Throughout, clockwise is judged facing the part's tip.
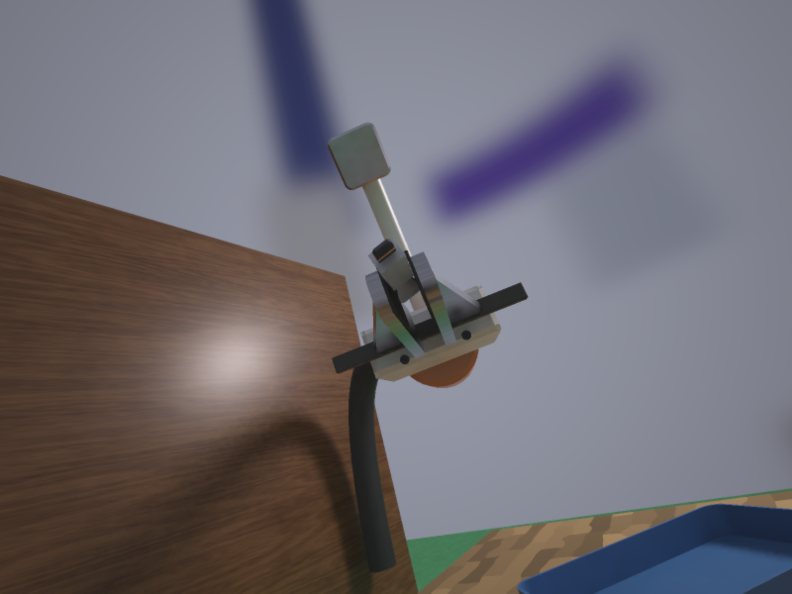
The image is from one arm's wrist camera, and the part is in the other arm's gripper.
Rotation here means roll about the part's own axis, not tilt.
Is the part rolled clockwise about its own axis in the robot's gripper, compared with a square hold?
no
